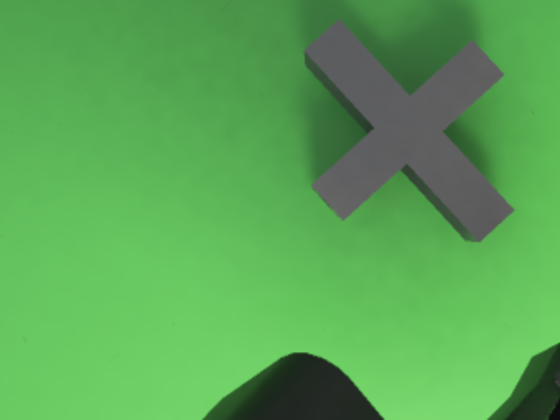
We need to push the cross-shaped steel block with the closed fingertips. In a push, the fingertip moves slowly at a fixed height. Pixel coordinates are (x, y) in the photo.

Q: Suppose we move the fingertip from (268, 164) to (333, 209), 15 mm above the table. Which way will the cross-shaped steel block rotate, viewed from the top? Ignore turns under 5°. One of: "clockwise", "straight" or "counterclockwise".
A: counterclockwise
